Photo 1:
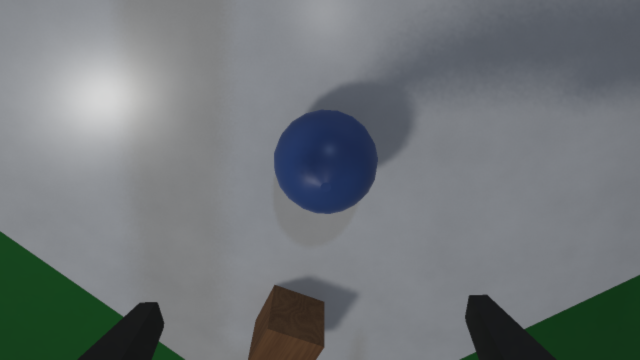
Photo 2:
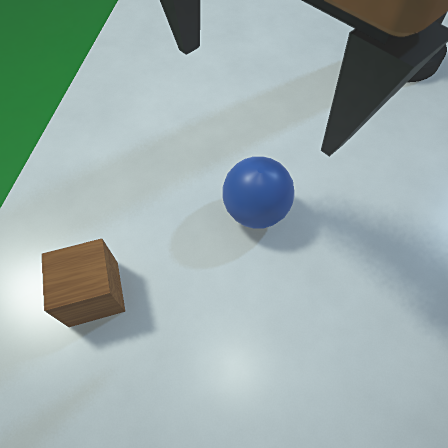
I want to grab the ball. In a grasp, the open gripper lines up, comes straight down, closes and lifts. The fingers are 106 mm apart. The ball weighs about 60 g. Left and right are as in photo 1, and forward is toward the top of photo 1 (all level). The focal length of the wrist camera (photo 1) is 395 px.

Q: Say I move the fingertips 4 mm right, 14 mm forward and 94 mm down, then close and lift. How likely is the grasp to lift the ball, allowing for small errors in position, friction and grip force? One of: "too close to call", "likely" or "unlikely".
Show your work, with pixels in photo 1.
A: Open fingertips: [226, 161] and [422, 154]
Their height above the table: 35 mm
Way in: clear.
The fingers overlap it by 23 mm from their tips.
Width at the pads: 55 mm
Once gripped, the pads press on it about 10° from head-on.
Weight: about 60 g
Center of mass: [325, 162], 5 mm horizontally from the middle of where it's gripped
The pads can hold that.
Answer: likely

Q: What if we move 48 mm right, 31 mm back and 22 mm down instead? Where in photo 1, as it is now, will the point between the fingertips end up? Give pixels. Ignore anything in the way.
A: [424, 325]

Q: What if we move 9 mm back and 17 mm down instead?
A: [313, 291]
